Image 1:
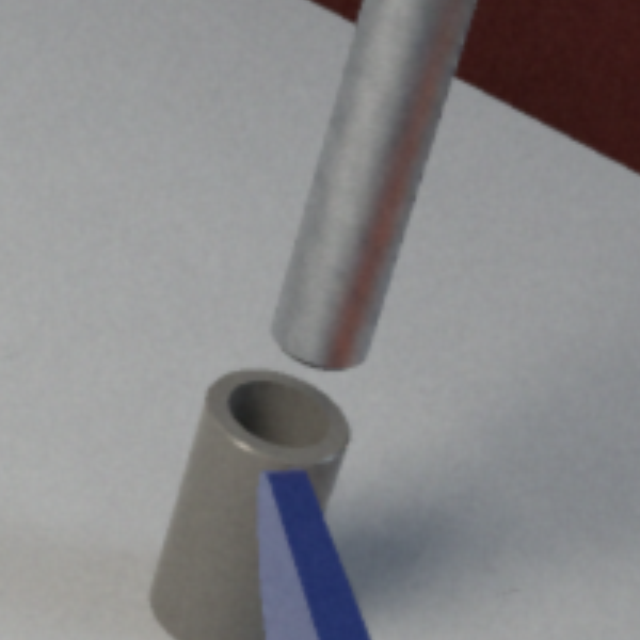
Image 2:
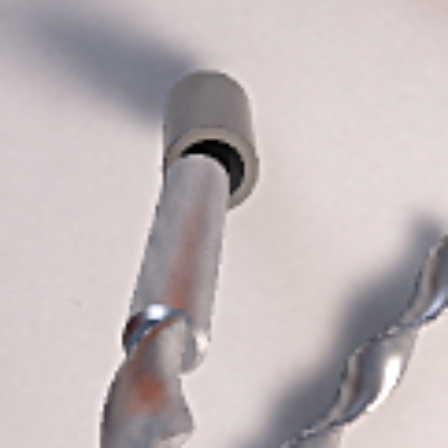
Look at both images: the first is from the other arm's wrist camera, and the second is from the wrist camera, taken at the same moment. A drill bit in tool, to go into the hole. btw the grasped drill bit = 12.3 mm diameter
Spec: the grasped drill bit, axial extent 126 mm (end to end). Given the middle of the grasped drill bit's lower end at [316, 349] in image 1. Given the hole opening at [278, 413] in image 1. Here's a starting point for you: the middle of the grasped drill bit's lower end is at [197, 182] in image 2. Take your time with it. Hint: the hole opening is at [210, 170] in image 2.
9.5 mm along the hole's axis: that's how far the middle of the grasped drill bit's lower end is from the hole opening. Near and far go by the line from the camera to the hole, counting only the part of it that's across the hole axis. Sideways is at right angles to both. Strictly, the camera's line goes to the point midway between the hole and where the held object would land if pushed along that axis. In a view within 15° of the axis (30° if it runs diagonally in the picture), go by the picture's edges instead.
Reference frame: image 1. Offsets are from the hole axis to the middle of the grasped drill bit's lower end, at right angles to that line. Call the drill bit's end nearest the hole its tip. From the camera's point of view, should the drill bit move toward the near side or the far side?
Toward the near side.
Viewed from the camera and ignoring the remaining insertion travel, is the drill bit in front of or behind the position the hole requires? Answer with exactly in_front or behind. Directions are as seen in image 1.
behind
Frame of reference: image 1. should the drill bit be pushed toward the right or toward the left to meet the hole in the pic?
toward the left
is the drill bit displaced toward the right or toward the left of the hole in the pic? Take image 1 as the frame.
toward the right
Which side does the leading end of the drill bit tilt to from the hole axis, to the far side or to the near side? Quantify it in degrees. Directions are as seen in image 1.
6° to the near side
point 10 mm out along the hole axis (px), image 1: [298, 350]
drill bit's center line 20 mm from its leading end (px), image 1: [357, 210]
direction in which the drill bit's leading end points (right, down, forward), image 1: [-0.17, 0.91, 0.38]
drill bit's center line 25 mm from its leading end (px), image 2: [184, 244]
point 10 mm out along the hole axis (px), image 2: [211, 191]
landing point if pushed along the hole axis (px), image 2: [196, 162]
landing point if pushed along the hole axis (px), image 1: [297, 408]
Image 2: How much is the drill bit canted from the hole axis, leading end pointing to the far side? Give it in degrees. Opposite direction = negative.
-2
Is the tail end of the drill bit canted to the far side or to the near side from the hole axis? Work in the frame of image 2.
far side
